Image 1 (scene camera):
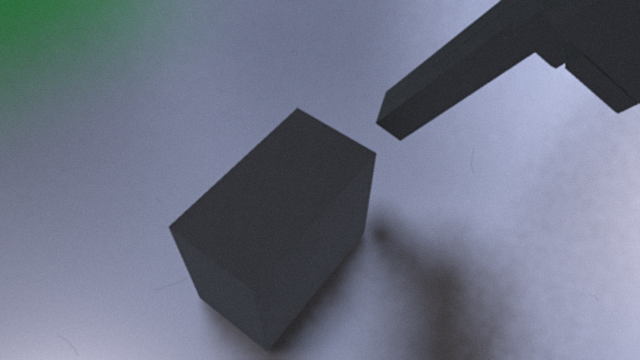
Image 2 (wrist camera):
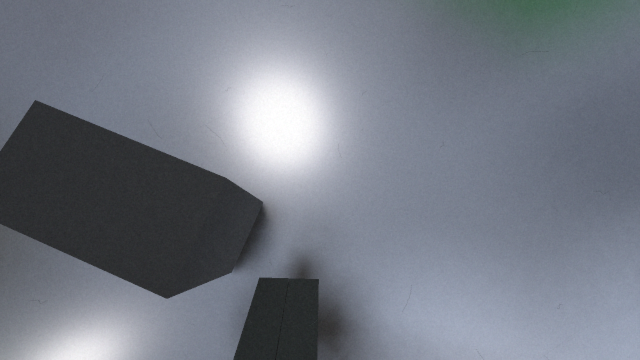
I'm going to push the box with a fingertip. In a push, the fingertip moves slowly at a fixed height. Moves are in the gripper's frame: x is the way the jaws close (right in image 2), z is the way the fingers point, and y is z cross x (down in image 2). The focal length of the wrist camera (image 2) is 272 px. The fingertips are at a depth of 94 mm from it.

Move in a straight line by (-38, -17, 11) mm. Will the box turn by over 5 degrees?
No

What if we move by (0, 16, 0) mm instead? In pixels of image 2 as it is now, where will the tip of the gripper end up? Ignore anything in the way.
(289, 327)

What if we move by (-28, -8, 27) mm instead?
(230, 231)
